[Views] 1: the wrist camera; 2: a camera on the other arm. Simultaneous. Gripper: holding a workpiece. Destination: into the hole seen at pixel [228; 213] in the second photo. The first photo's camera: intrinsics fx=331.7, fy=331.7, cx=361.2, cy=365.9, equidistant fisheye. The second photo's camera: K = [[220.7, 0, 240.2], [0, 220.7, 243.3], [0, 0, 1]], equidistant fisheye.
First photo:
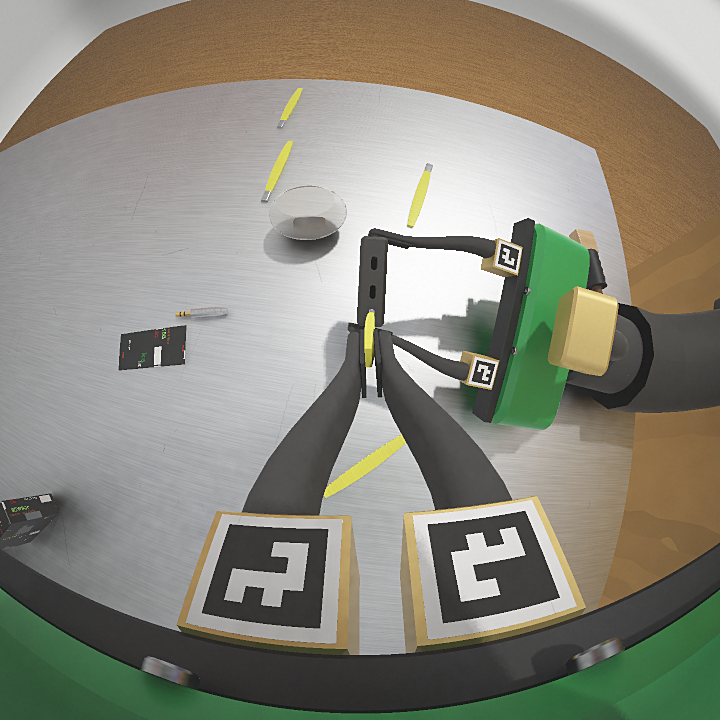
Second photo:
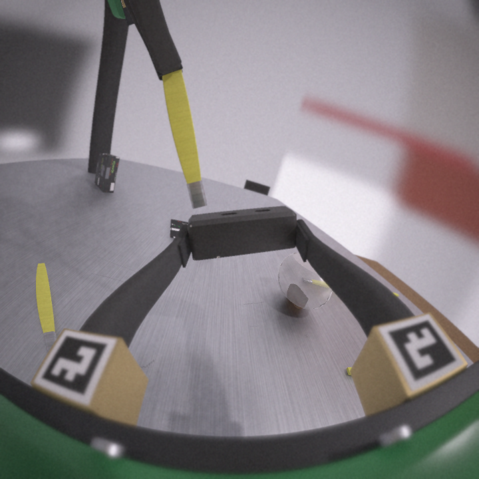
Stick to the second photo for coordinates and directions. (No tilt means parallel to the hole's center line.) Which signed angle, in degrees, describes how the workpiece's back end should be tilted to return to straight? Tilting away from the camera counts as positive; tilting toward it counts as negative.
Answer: -3°
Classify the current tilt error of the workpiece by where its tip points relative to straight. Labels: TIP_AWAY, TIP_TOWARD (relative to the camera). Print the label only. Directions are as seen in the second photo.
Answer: TIP_TOWARD
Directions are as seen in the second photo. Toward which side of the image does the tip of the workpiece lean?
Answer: Right
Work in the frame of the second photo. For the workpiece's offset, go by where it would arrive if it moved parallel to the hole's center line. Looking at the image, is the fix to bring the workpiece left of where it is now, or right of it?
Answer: The fix is to bring it right.
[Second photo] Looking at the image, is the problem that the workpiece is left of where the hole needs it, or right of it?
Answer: It's left of it.
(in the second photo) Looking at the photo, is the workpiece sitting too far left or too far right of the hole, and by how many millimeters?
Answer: Too far left, 11.3 mm
